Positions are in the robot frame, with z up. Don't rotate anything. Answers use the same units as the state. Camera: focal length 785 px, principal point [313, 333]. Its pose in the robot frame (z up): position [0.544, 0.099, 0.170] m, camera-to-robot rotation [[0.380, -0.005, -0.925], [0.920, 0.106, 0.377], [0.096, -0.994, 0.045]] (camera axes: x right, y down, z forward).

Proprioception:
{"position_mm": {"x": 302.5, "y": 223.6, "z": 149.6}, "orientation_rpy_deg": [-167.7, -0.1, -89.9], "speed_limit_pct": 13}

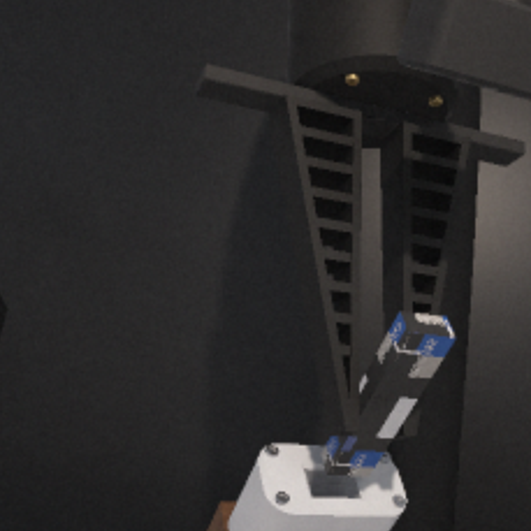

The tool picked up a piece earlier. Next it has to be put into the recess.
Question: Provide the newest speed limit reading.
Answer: 13%
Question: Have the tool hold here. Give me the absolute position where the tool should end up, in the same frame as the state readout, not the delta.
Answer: {"x": 302.5, "y": 223.6, "z": 149.6}
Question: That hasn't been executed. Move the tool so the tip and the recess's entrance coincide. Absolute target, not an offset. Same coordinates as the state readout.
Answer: {"x": 295.0, "y": 223.8, "z": 143.1}
